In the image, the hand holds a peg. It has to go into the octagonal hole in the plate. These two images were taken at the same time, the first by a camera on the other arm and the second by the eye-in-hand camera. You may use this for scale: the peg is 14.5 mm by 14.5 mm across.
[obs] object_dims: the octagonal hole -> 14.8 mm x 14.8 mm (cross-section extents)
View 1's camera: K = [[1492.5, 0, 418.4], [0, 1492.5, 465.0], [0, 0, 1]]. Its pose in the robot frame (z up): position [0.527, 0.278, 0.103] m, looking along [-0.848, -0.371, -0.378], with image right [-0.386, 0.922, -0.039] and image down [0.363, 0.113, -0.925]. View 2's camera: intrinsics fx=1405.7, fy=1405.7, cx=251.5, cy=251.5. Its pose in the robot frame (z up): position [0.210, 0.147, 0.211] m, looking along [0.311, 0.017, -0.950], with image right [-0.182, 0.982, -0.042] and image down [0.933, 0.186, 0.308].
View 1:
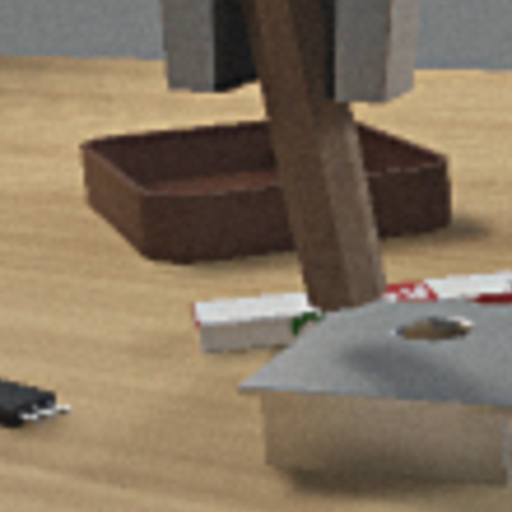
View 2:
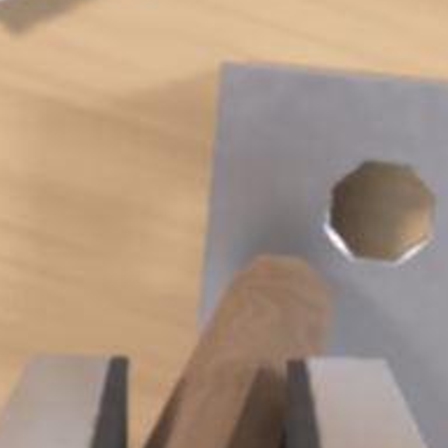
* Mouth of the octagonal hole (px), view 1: (434, 329)
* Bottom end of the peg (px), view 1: (348, 298)
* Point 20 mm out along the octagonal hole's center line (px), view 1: (430, 230)
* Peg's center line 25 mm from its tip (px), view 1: (321, 170)
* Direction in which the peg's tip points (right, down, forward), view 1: [0.18, 0.90, 0.39]
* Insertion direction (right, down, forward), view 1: [0.04, 0.92, 0.38]
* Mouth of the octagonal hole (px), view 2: (380, 213)
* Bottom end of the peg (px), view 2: (280, 304)
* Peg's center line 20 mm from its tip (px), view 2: (255, 363)
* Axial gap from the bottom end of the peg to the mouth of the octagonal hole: 9.1 mm
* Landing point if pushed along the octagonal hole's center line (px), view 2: (282, 282)
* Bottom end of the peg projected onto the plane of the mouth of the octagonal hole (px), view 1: (351, 343)

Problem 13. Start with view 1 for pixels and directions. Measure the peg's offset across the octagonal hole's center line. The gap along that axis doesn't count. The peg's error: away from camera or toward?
Toward the camera.

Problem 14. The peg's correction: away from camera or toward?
Away from the camera.

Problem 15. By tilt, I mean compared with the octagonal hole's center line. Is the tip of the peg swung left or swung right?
It's swung right.

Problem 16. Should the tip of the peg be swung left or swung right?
It should be swung left.

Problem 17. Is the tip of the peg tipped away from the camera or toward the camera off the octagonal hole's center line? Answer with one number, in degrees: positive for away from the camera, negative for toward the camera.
0.8

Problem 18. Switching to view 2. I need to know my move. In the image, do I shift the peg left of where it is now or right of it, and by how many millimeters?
Right of it, 14.7 mm

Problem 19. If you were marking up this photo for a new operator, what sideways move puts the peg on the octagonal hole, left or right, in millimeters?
Right, 14.7 mm

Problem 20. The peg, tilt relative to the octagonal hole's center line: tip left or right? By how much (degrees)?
Right, 8.0 degrees

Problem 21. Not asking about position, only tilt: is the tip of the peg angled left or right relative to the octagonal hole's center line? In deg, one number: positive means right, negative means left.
8.0
